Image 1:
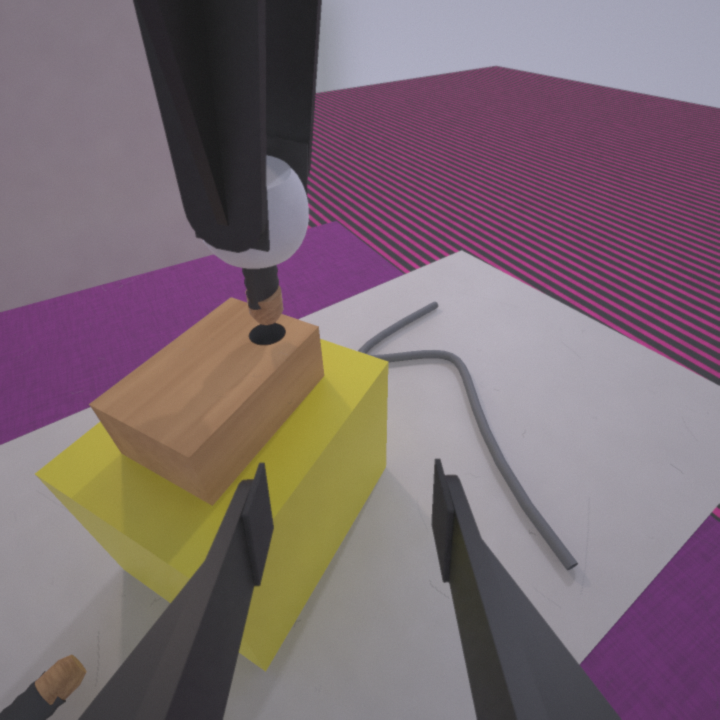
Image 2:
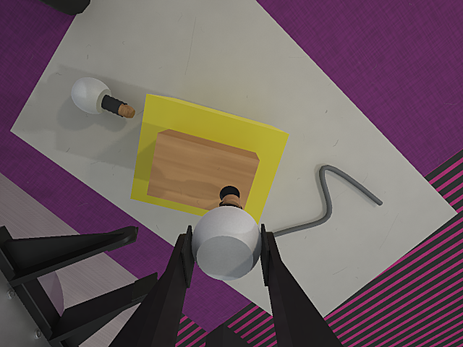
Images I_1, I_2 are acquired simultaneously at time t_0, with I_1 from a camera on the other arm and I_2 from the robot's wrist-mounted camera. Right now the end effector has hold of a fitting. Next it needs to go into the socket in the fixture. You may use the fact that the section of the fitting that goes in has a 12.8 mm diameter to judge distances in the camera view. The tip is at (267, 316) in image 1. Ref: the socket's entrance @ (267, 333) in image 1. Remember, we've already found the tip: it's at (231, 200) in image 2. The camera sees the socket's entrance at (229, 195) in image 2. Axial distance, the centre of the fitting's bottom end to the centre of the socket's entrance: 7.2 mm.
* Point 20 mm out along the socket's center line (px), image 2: (229, 207)
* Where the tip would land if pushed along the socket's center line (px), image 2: (231, 196)
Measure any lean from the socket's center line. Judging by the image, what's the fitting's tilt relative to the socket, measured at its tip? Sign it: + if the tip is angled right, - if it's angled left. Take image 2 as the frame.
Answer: 3°
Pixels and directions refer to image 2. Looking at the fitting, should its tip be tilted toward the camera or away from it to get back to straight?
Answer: away
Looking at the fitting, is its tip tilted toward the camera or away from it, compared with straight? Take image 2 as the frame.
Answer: toward
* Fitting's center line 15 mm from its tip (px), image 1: (262, 284)
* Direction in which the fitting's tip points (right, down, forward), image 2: [0.06, -0.37, 0.93]
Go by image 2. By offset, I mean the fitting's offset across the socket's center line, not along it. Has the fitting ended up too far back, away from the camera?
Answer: Yes
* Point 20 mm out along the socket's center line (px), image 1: (257, 290)
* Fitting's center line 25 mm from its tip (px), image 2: (229, 221)
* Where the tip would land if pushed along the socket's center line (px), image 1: (270, 331)
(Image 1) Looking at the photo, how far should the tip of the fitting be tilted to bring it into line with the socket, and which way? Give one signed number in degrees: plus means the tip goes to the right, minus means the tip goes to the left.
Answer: 3°
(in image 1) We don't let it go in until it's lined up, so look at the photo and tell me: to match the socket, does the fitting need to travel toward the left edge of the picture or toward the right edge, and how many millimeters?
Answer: Toward the left edge, 1.3 mm
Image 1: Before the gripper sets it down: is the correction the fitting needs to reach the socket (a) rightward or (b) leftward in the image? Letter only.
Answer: b
